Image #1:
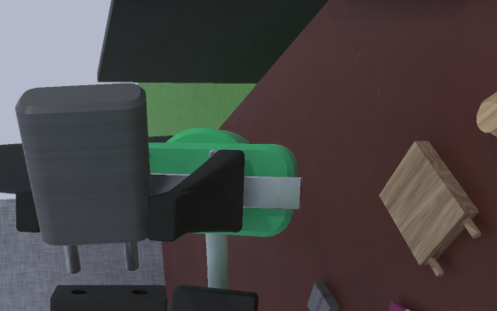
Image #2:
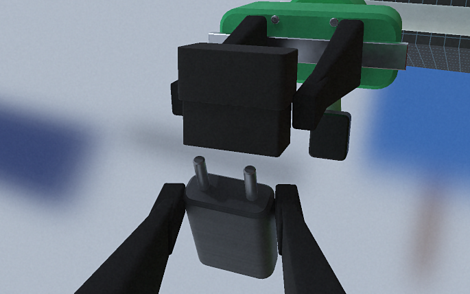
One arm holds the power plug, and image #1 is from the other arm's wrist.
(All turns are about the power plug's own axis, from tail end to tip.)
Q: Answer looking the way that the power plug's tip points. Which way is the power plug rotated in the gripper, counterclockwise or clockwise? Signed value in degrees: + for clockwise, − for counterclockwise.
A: -16.8
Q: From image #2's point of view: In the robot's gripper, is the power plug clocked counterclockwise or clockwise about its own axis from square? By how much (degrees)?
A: Clockwise, 16.8°
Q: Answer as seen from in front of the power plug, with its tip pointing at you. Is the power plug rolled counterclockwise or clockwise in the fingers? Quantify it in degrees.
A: Clockwise, 16.8°
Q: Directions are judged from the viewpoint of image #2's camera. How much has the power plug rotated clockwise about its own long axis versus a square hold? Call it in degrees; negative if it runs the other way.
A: 16.8
